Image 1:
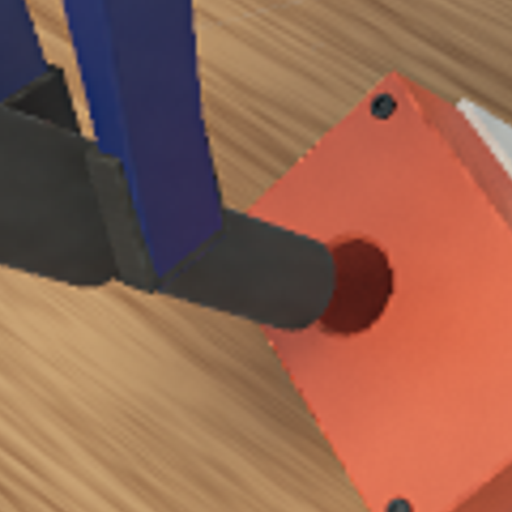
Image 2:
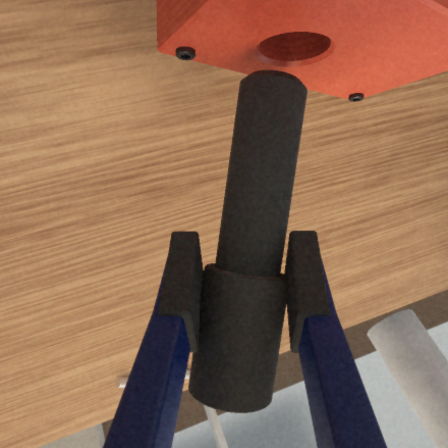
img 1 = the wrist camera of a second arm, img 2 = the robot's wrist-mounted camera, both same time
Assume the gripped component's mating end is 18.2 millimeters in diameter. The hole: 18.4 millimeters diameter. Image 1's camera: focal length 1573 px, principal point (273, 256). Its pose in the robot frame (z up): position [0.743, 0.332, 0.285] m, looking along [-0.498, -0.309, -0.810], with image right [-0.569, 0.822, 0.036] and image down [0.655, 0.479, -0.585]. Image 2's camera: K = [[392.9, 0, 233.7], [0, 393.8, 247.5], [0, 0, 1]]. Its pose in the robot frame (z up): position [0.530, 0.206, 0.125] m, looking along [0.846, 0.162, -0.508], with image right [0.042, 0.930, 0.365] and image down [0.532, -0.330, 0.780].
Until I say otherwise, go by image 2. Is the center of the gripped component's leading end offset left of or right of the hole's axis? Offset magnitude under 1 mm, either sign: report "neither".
left
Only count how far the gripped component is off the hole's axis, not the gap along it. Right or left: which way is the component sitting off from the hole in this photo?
left
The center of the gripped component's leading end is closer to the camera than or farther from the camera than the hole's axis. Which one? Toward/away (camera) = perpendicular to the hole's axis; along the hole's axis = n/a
farther
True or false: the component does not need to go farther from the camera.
True
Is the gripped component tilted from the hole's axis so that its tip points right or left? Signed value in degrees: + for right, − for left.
8
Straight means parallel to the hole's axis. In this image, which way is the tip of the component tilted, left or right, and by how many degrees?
Right, 8 degrees
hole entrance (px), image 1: (348, 285)
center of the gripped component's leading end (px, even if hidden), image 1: (305, 286)
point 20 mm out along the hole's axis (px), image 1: (289, 264)
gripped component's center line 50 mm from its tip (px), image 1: (107, 221)
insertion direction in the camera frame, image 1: [0.56, 0.21, 0.80]
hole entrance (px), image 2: (294, 51)
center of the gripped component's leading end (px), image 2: (274, 80)
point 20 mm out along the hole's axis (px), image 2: (293, 129)
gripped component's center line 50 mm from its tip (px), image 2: (248, 265)
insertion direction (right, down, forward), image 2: [0.00, -1.00, -0.06]
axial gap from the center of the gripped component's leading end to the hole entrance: 6.4 mm
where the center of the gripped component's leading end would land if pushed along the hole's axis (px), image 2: (274, 55)
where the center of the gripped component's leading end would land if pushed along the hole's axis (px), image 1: (323, 292)
